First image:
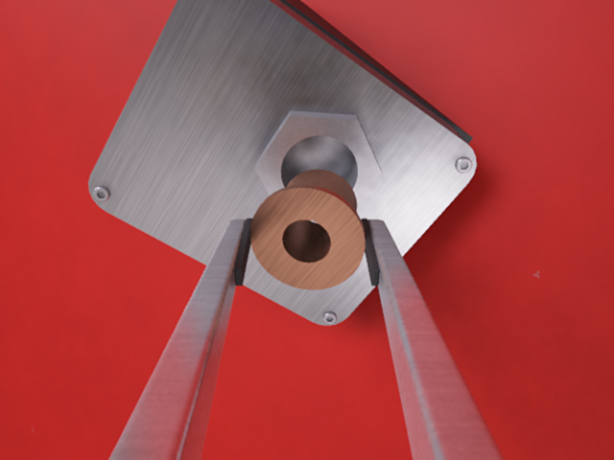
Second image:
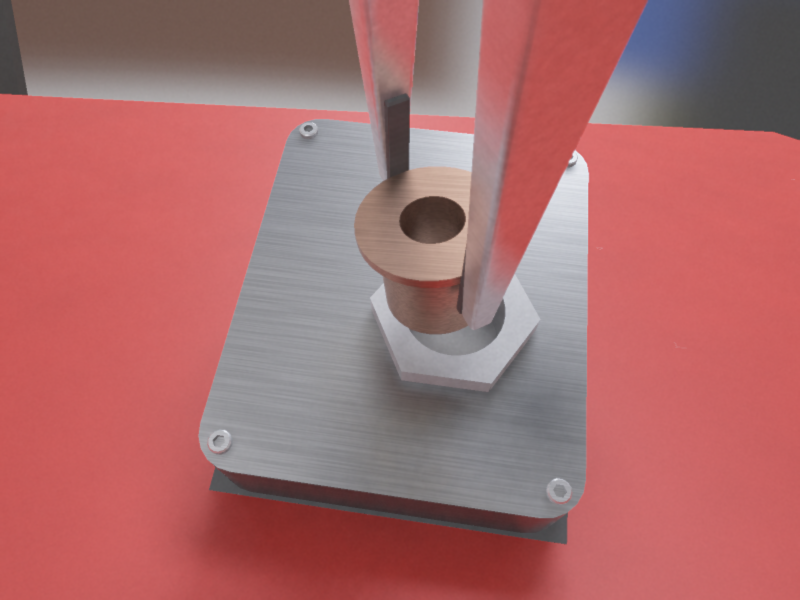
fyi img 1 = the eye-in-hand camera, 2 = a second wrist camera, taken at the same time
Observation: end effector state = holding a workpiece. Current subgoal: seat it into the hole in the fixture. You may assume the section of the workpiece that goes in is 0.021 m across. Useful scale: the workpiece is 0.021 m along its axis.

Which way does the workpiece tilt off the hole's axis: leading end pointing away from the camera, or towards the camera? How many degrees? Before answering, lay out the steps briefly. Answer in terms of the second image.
If it were straight, the workpiece would be seen about 29° from end-on
It's seen about 38° from end-on
Its rear end leans 38 - 29 = 9° away from the camera, so its leading end points towards the camera
Final answer: towards, 9°
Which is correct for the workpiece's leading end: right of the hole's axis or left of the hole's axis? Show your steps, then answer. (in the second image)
Leading end at (436, 292), hole at (454, 308)
Gap along the axis ≈ 11.2 mm
Pushed straight in, it lands at (434, 316)
Its miss has a component of 18.7 px left
Scale that way ≈ 4.5 px/mm
Offset = 18.7 / 4.5 = 4.2 mm
Final answer: left
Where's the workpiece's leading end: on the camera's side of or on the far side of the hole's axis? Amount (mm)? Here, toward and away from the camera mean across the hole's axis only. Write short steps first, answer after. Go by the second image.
The second image: leading end at (436, 292), hole at (454, 308)
The first image: leading end at (319, 204), hole at (319, 173)
Let g be the gap along the axis, d the offset away from the second image's camera, and s the offset to the right in the second image
s ≈ -4.2 mm
In the second image it looks 2.8 mm out along the axis: 0.47 g + 0.88 d + 0.03 s = 2.8
In the first image it looks 8.7 mm out along the axis: 0.37 g - 0.57 d - 0.74 s = 8.7
Solving: g = 11.1 mm, d = -2.6 mm
Final answer: camera's side, 2.6 mm
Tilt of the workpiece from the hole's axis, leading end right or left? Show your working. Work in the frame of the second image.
Leading end at (436, 292)
20 mm back along its center line: (432, 224)
If it were straight, that would be at (441, 238)
The difference has a component of 10.9 px left
At about 5.56 px/mm, that's 10.9 / 5.56 = 2.0 mm
Its rear end leans asin(2.0 / 20) = 6° that way, so its leading end points right
Final answer: right
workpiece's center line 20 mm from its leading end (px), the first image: (307, 238)
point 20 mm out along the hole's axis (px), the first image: (321, 201)
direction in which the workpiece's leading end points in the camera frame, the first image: [0.17, -0.47, 0.87]
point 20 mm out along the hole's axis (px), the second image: (461, 261)
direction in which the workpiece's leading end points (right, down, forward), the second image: [0.08, 0.60, 0.79]
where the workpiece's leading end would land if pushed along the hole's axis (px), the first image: (318, 188)
